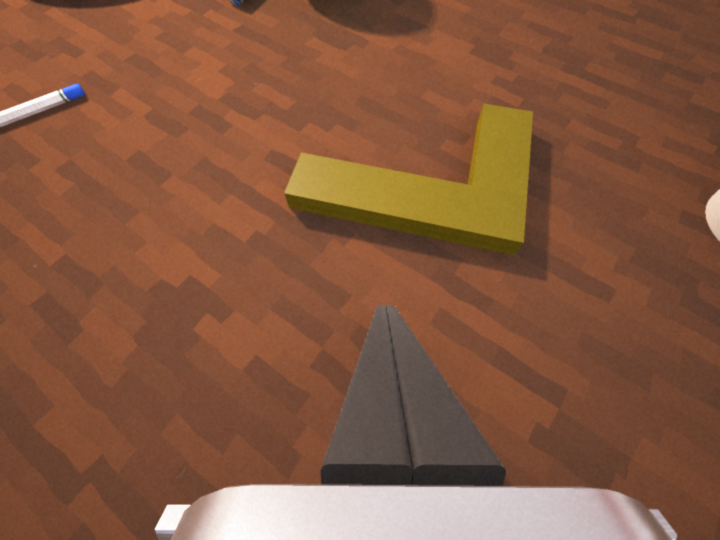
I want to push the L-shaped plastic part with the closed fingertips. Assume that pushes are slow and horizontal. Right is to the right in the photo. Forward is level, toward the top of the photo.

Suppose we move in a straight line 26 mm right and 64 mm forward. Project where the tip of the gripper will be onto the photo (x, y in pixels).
[428, 201]

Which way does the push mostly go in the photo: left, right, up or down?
up

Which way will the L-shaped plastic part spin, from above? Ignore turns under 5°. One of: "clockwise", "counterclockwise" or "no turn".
no turn

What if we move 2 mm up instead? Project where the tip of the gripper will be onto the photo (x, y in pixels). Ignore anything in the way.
[385, 311]

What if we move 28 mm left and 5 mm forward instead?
[327, 303]

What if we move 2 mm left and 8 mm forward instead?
[380, 297]

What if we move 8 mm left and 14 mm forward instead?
[367, 286]

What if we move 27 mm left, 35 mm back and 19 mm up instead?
[321, 384]
